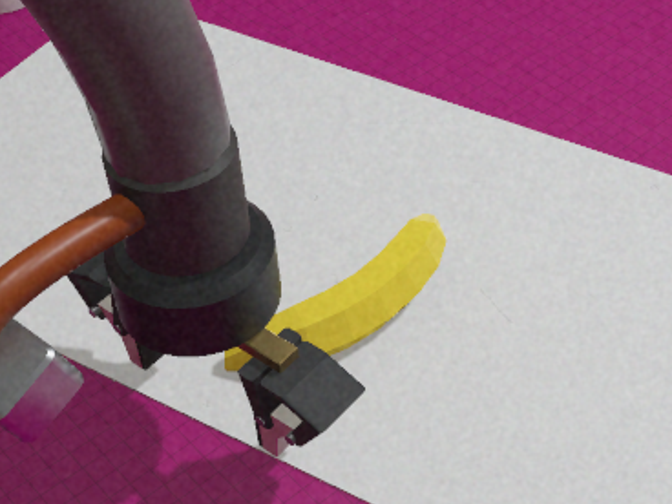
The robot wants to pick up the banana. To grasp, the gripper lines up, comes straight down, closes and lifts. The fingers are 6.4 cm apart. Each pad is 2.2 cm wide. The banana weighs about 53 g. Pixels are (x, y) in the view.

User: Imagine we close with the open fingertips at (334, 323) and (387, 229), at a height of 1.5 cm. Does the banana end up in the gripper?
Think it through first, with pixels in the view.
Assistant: Way in: a finger hits the banana at (341, 312).
Answer: No
